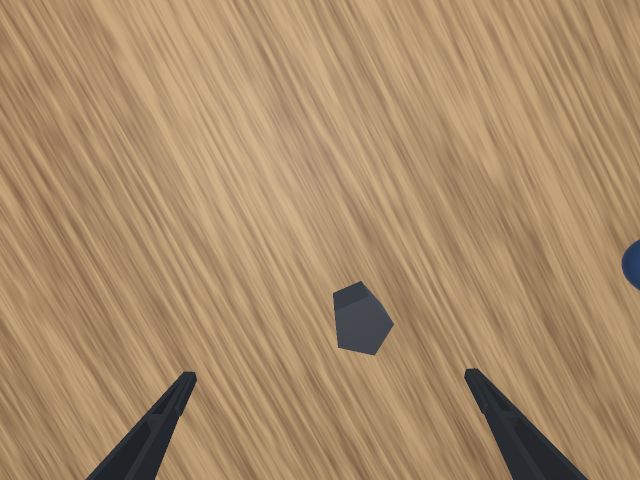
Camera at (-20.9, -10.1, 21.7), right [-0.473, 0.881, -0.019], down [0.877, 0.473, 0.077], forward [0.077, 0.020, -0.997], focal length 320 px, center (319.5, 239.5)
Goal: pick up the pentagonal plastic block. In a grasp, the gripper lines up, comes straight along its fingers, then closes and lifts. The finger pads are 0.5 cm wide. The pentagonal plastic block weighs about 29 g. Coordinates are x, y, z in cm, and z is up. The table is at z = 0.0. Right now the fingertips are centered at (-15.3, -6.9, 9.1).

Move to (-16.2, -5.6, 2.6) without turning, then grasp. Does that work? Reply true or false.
true
